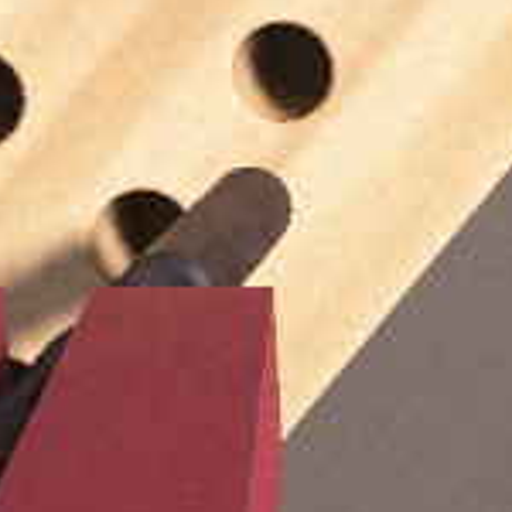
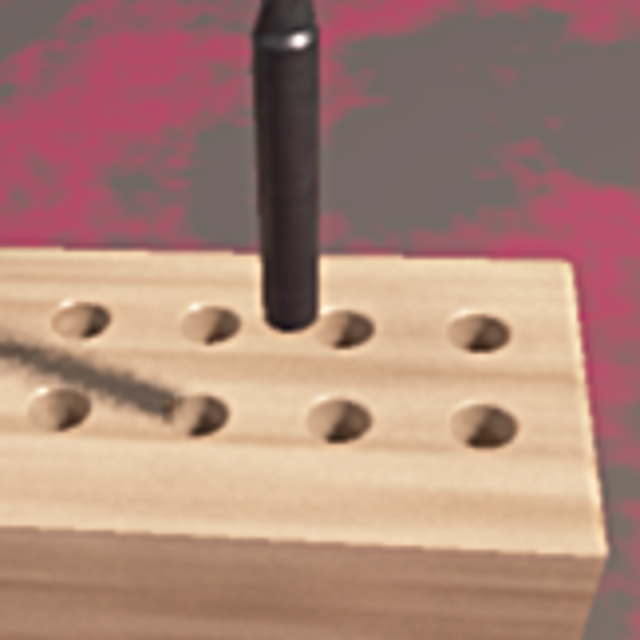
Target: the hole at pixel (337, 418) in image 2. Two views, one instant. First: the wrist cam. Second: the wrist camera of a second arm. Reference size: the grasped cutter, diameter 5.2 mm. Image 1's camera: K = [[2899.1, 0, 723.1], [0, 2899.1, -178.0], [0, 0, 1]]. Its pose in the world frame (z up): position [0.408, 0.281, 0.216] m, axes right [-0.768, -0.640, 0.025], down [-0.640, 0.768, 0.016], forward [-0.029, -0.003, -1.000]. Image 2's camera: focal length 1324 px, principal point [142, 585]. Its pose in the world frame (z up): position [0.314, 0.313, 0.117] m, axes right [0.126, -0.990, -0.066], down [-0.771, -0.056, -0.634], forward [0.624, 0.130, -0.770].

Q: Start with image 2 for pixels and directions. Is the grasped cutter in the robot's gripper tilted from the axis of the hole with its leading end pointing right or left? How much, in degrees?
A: 2° right

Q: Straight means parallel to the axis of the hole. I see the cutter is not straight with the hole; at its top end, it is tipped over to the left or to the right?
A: It is tipped to the left.

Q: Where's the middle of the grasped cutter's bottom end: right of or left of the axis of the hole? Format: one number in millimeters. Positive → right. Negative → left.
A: -4.9

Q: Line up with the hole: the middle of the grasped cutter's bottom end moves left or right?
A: Right

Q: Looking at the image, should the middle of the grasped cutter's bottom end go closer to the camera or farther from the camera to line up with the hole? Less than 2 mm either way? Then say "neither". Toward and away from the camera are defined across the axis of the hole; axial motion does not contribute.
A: Farther

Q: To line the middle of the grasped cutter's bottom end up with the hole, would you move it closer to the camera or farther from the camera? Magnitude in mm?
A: 4.3 mm farther
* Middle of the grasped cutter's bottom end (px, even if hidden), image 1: [251, 207]
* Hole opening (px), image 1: [280, 72]
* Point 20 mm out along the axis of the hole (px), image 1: [237, 107]
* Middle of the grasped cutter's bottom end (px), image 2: [290, 319]
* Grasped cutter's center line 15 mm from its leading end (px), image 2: [287, 176]
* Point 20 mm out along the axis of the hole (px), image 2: [347, 258]
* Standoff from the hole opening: 16.4 mm
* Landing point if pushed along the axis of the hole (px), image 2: [287, 446]
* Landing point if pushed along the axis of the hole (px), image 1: [285, 170]
